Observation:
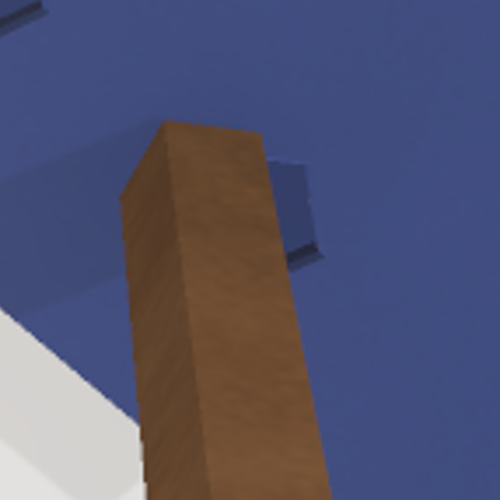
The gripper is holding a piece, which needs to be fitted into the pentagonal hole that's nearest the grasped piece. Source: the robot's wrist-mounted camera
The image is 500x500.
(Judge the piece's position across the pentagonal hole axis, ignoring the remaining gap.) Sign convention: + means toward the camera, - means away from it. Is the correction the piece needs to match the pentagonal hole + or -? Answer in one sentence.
The correction is -.
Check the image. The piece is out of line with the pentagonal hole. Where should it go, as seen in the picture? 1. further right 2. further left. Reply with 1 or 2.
1
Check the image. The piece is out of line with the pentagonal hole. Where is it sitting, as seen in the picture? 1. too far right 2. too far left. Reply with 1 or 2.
2
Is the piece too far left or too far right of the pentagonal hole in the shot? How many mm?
Left, 2.2 mm
